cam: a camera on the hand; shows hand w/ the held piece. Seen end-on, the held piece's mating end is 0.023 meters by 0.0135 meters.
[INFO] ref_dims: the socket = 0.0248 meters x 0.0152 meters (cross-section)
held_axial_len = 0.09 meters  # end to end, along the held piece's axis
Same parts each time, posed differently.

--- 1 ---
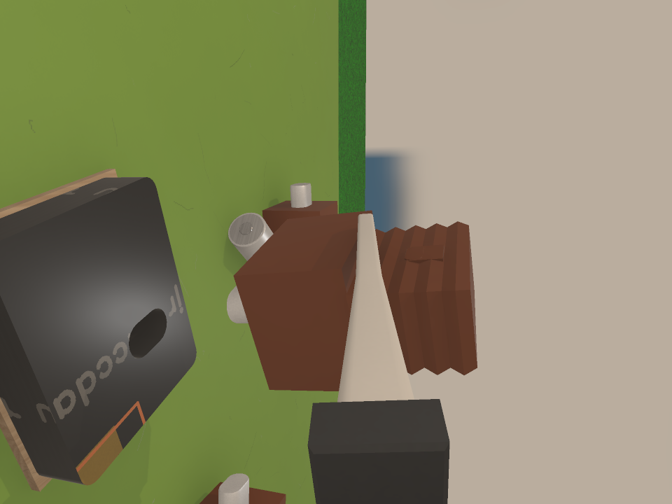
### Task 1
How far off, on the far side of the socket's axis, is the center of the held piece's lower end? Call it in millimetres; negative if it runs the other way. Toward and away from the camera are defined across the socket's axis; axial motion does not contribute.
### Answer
0
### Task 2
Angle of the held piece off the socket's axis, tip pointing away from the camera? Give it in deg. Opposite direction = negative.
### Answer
+4
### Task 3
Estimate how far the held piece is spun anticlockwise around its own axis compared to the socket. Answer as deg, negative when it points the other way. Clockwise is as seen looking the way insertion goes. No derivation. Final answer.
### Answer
0
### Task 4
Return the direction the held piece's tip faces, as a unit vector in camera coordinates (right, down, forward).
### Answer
[-0.95, 0.07, 0.30]

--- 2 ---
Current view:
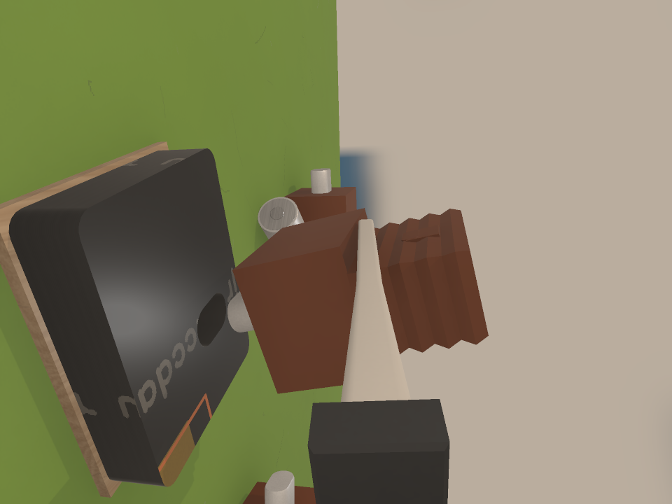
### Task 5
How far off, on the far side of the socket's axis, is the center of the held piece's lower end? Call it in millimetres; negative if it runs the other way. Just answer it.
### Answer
+6
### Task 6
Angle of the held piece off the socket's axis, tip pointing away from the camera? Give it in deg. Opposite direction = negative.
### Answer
+7
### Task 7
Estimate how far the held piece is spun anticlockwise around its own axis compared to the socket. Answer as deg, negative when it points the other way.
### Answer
-7
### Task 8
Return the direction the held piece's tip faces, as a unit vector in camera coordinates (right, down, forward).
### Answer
[-0.94, 0.21, 0.28]

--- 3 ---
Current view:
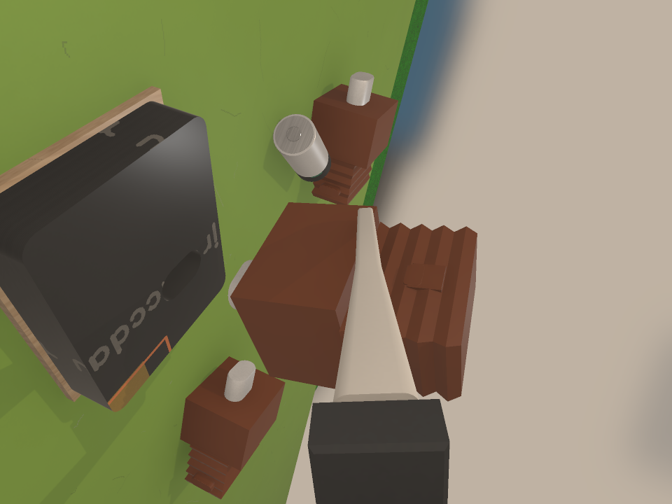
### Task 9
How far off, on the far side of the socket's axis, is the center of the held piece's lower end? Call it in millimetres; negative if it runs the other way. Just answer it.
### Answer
+5
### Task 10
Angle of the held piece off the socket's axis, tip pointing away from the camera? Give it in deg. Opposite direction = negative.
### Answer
+11
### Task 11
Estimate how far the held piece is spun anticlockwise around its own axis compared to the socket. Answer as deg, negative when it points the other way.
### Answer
+1
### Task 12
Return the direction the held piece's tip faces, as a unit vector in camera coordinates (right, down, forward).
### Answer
[-0.94, -0.08, 0.34]

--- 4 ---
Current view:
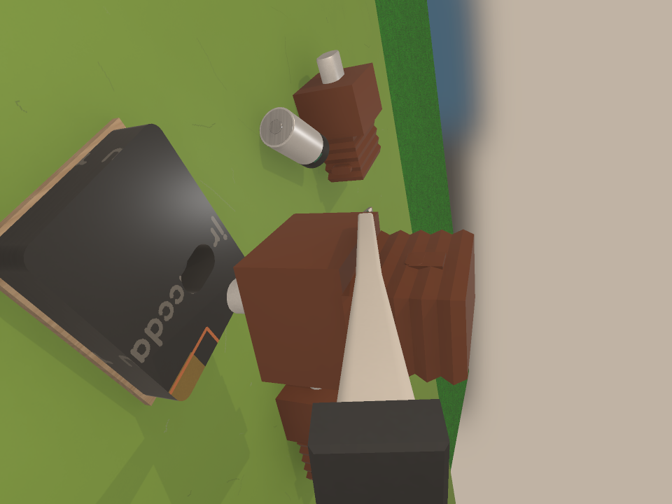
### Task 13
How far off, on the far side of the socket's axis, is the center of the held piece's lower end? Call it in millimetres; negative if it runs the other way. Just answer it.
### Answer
-8
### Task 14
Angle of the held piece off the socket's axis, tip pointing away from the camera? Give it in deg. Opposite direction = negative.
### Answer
-5
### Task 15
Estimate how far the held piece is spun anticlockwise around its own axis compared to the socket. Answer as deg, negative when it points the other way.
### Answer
-22
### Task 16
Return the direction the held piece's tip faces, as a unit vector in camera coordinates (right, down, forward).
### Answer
[-0.94, -0.01, 0.34]

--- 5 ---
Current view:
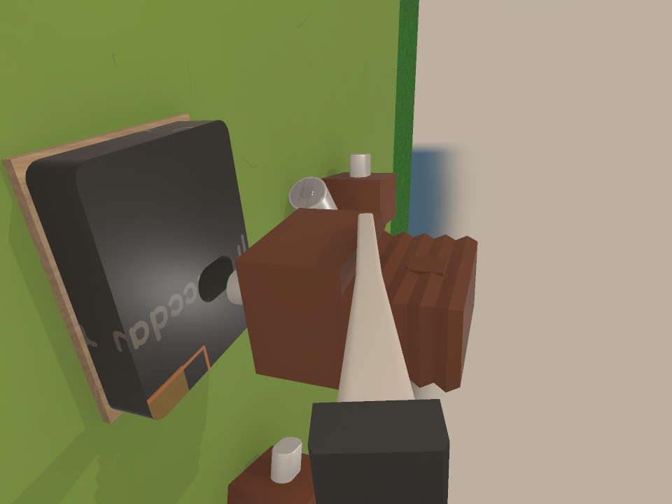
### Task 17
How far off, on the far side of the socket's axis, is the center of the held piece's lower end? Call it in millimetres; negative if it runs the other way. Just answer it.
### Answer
0
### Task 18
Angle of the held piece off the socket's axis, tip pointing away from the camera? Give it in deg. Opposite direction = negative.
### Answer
0
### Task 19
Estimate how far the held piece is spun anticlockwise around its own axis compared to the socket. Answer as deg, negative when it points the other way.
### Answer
0
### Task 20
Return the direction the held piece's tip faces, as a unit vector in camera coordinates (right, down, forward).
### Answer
[-0.94, -0.08, 0.34]

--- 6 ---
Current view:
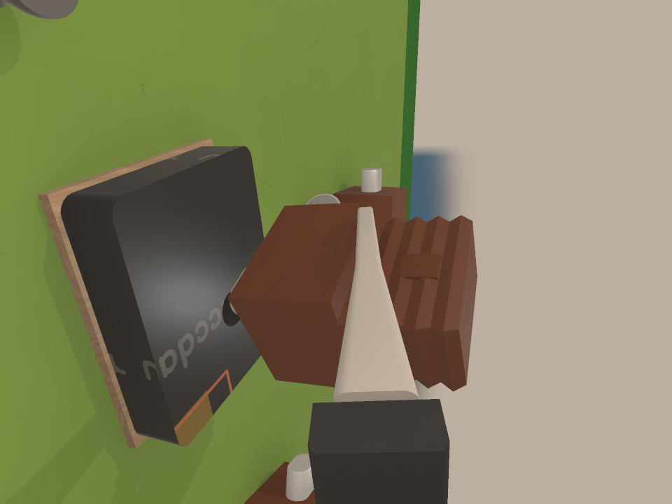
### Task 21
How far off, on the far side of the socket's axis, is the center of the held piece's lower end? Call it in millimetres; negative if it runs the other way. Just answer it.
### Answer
-3
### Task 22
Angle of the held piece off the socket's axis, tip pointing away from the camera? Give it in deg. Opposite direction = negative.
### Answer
+3
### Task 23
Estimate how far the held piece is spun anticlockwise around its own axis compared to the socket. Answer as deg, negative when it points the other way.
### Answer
+17
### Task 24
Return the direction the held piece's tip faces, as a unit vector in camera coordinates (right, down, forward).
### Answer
[-0.92, 0.00, 0.38]

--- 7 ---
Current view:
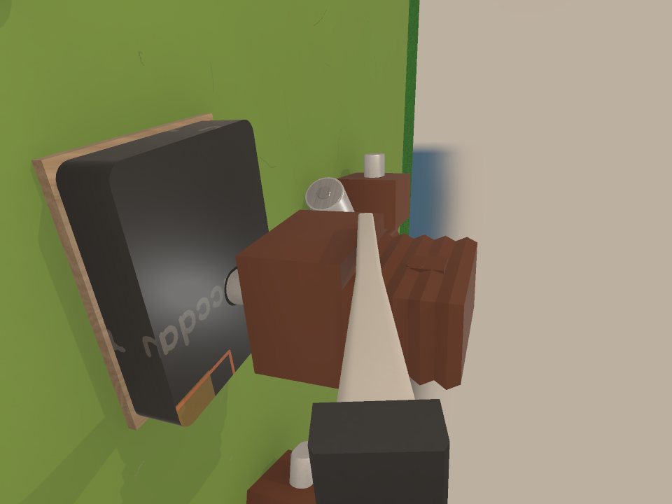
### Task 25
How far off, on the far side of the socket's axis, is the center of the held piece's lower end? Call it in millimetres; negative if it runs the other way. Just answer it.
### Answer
0
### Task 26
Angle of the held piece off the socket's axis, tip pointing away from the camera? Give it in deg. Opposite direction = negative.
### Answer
0
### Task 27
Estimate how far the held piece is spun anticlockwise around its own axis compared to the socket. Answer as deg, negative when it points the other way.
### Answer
-2
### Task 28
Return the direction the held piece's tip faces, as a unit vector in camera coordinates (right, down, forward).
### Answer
[-0.94, -0.07, 0.34]

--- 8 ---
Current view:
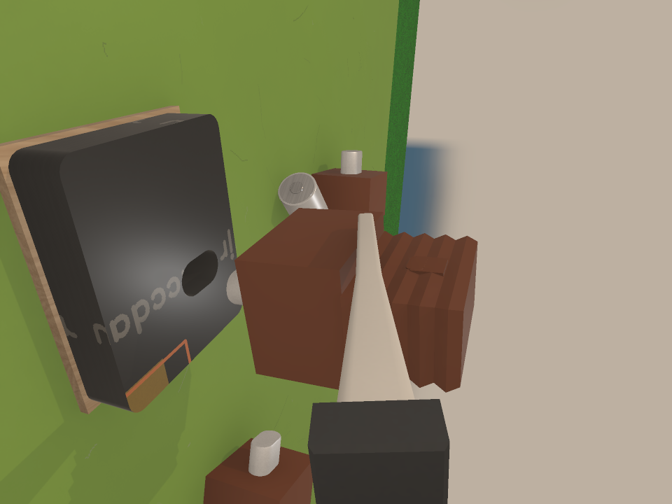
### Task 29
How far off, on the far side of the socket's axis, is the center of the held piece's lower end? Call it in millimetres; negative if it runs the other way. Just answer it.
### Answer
+2
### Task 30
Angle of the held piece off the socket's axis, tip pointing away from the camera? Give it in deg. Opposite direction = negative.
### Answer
+2
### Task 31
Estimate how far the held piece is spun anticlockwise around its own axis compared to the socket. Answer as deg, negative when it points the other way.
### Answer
0
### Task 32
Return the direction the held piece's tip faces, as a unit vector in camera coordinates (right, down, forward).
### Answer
[-0.94, -0.08, 0.34]
